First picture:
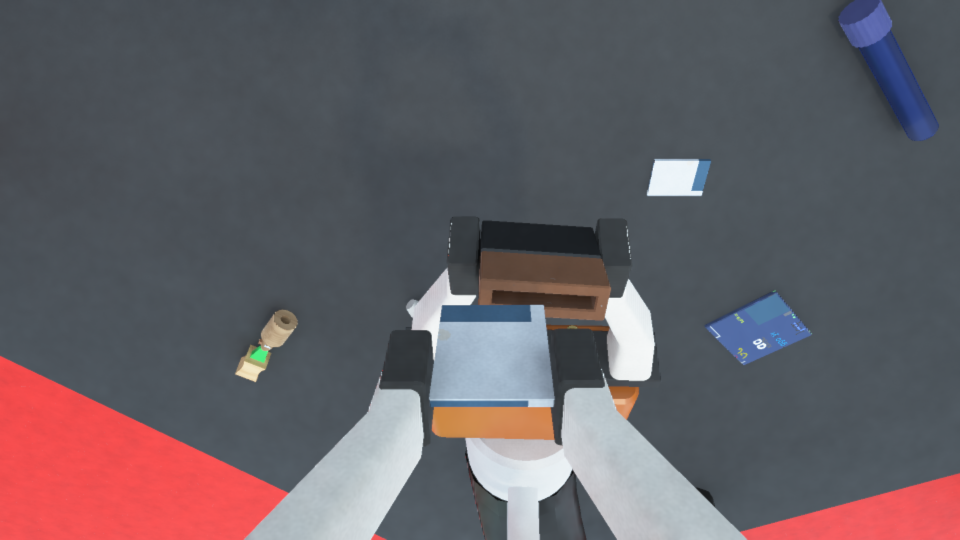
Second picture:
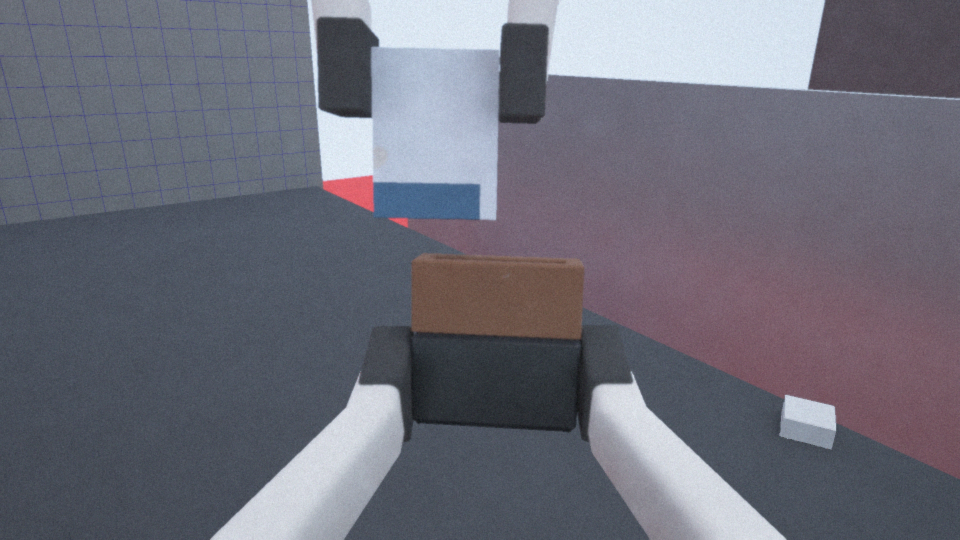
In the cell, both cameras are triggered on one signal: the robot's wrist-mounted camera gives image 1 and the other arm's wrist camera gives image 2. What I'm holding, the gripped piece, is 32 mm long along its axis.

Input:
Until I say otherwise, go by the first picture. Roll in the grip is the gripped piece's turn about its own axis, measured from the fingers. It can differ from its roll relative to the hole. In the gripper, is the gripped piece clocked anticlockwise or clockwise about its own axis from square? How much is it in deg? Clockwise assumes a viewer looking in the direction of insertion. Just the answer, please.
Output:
0 degrees
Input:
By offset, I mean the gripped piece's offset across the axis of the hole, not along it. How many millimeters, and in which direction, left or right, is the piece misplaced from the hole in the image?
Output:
12.5 mm, left
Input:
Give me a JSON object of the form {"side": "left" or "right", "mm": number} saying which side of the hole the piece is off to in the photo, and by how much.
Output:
{"side": "left", "mm": 12.5}
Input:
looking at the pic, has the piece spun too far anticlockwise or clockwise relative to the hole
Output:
anticlockwise
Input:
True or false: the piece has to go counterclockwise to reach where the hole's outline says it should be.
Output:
False.
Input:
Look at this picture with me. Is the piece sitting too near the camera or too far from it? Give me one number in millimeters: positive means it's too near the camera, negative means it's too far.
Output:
+4.0 mm
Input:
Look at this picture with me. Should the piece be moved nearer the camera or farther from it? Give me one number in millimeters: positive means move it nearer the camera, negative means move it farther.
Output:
-4.0 mm
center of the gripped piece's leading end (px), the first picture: (492,308)
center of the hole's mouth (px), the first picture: (543,300)
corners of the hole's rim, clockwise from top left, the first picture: (492,290), (596,297), (593,310), (491,304)
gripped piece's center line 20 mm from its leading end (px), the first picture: (492,362)
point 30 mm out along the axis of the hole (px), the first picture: (554,383)
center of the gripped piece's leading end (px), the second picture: (435,218)
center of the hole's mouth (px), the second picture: (498,259)
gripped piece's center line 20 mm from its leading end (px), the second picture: (435,114)
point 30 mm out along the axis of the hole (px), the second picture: (503,99)
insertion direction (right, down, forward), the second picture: [-0.03, 0.99, 0.17]
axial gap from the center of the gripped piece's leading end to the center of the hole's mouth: 0.0073 m
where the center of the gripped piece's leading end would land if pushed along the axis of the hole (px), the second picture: (434,255)
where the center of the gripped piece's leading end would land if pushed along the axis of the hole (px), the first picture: (492,290)
